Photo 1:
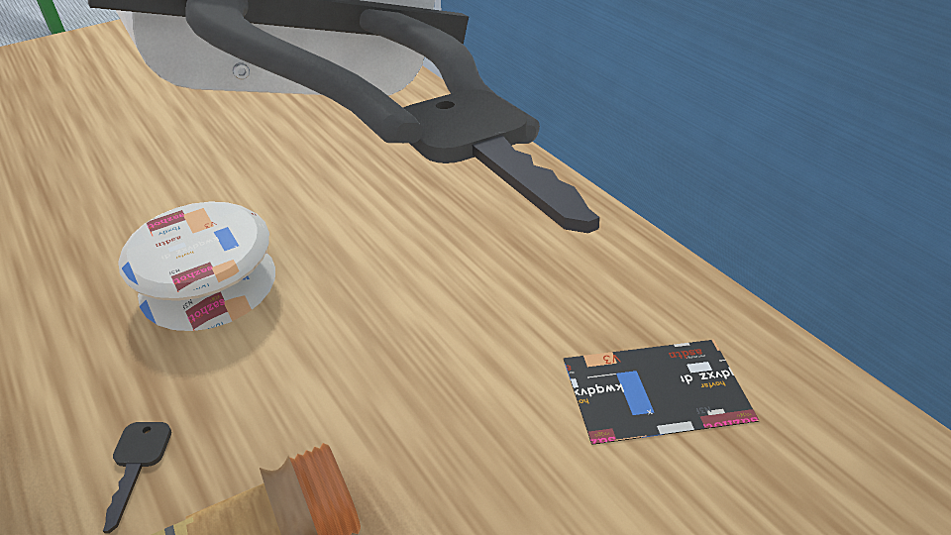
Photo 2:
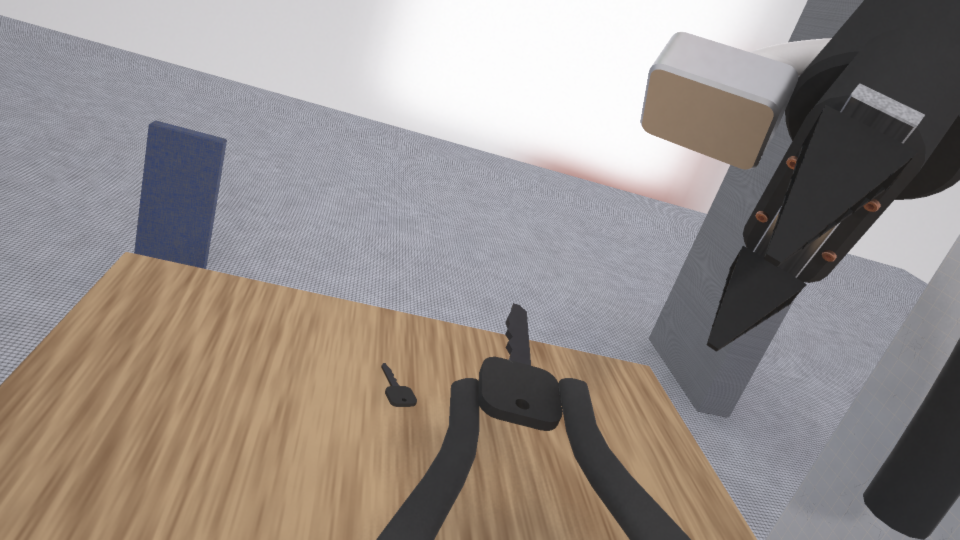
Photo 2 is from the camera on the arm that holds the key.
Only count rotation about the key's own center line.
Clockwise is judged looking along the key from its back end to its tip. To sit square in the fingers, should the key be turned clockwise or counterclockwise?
counterclockwise
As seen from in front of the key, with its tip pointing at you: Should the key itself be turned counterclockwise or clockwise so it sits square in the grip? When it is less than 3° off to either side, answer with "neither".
clockwise
